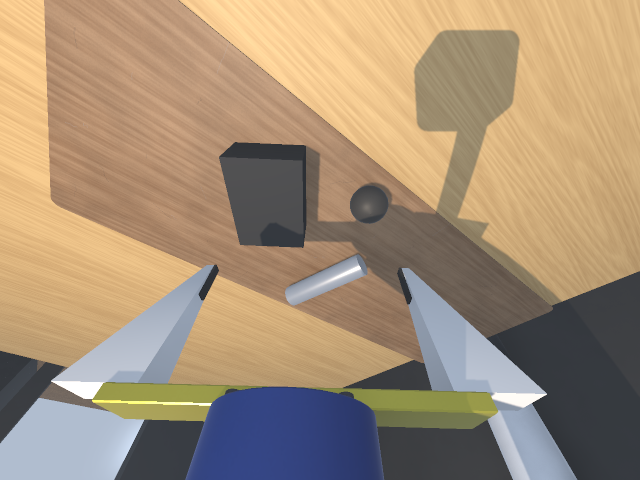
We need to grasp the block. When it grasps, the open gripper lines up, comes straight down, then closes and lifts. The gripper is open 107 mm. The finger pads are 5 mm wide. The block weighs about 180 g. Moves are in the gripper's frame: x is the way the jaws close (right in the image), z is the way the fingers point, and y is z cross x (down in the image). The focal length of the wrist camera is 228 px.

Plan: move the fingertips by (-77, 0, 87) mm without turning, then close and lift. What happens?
A finger hits the block on the way in.

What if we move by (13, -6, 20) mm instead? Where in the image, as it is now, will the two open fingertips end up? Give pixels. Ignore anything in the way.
(247, 239) and (412, 241)

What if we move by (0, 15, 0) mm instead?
(224, 283) and (392, 286)

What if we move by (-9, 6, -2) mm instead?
(204, 277) and (380, 280)

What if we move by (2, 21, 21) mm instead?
(239, 267) and (387, 269)
